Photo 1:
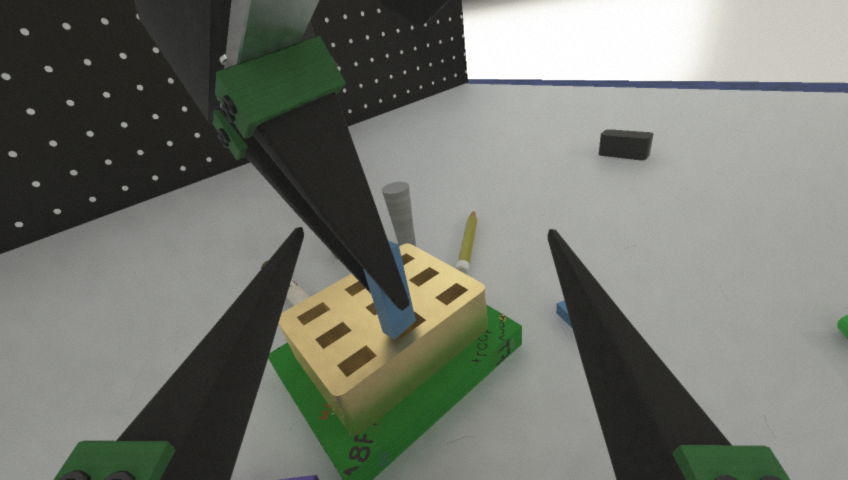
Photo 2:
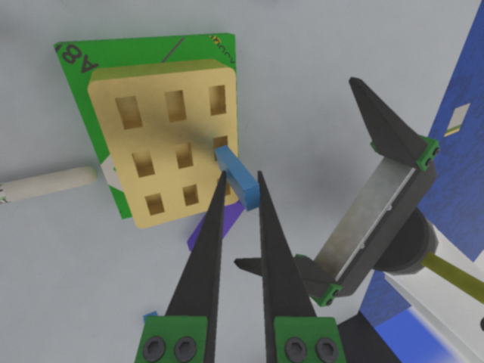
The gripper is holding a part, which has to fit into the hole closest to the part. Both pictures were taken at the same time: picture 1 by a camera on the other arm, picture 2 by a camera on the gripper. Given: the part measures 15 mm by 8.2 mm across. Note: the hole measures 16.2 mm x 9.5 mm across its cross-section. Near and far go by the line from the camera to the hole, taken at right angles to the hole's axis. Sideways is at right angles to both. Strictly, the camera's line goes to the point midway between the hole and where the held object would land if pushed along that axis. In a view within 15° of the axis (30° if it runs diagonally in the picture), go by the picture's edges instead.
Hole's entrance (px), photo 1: (408, 324)
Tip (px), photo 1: (399, 326)
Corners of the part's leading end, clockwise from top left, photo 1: (382, 332), (404, 314), (416, 320), (394, 340)
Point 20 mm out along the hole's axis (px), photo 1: (400, 294)
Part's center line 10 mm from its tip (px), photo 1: (395, 311)
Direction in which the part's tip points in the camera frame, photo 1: [0.15, 0.83, 0.54]
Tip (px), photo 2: (222, 157)
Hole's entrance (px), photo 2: (221, 148)
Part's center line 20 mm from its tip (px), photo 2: (234, 172)
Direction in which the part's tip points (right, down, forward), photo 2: [-0.39, -0.53, 0.76]
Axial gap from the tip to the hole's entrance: 2.3 mm
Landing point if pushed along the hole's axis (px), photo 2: (221, 155)
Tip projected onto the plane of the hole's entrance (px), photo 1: (400, 330)
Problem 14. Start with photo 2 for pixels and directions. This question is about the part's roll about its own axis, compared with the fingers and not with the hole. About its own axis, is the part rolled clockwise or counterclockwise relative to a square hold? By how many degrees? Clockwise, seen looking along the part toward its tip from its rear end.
9 degrees counterclockwise
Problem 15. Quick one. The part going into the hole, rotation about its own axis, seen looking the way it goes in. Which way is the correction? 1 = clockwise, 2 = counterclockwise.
1
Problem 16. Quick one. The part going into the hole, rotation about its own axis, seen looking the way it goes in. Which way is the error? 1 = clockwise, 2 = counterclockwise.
2
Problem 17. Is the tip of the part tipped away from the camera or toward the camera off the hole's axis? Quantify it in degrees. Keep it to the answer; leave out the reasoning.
0 degrees
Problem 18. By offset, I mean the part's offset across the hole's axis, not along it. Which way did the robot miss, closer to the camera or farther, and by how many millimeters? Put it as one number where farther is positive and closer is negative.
+4.3 mm
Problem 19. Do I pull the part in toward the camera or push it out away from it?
Pull it in toward the camera, 4.3 mm.
